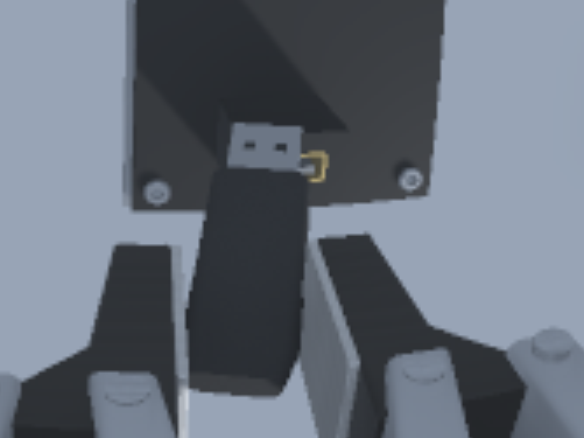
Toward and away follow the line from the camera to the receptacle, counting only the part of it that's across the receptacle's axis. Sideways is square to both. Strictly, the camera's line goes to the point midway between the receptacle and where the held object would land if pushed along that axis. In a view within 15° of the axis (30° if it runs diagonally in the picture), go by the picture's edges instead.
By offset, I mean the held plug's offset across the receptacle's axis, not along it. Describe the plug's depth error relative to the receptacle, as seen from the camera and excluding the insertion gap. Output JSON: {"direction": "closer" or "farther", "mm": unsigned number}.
{"direction": "closer", "mm": 12.8}
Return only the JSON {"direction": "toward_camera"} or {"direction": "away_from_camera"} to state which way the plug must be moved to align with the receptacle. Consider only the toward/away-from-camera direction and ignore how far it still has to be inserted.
{"direction": "away_from_camera"}
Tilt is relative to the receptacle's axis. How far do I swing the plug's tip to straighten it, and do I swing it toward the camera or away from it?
16°, away from the camera
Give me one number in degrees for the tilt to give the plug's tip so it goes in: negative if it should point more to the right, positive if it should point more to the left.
+24°
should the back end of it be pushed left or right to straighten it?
right
